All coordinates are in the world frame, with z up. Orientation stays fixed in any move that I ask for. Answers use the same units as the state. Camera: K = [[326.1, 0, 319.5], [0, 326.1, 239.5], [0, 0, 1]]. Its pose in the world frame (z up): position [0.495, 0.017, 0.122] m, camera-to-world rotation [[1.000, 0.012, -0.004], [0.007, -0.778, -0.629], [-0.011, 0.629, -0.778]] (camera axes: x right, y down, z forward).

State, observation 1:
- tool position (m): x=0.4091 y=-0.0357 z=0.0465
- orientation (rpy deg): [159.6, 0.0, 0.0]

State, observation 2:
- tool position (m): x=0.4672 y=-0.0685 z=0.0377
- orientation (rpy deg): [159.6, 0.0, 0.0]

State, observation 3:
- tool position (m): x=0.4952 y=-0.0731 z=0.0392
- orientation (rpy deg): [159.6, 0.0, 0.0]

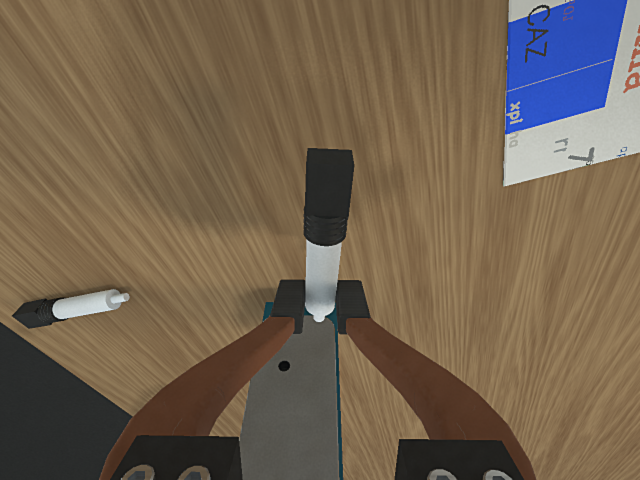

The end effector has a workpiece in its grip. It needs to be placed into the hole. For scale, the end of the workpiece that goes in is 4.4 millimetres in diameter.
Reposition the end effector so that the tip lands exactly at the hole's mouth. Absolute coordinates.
x=0.4804 y=-0.1022 z=0.0426
